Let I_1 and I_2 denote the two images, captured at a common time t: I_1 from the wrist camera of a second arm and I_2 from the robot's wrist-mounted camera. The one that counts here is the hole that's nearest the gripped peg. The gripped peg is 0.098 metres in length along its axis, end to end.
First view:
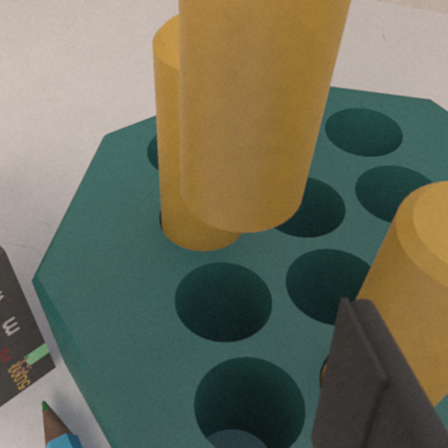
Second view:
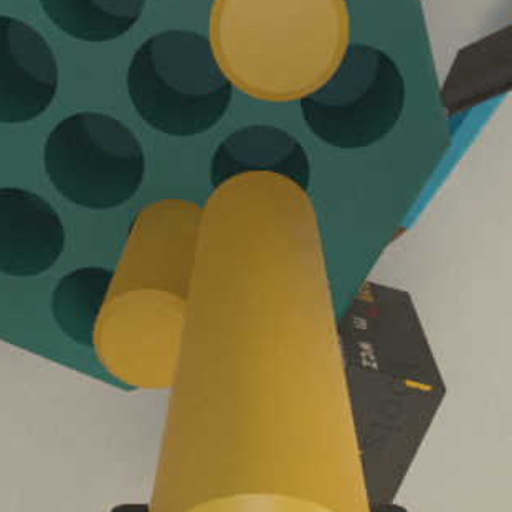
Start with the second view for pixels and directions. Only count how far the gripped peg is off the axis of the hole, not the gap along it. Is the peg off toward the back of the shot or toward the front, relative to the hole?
Toward the front
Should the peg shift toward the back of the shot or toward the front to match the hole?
Toward the back
